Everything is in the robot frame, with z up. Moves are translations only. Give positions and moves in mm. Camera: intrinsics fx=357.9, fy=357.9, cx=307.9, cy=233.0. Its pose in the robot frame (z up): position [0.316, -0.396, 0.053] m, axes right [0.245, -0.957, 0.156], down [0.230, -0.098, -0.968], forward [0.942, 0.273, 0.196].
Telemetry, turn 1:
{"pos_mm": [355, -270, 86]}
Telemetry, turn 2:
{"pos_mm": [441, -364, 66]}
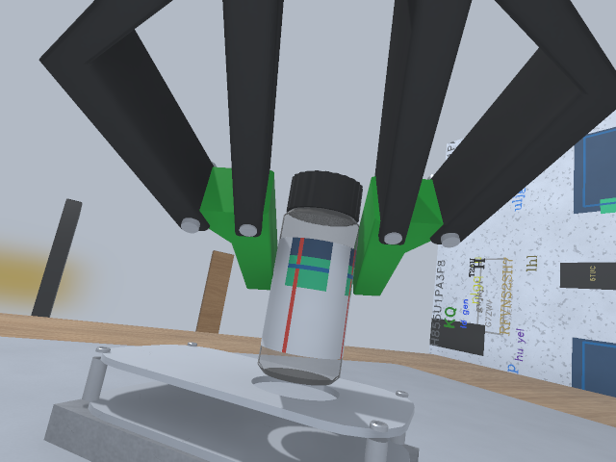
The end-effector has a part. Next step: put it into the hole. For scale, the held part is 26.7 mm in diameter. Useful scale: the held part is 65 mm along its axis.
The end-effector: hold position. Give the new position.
[441, -364, 66]

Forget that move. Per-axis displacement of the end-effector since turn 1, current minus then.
[86, -94, -20]
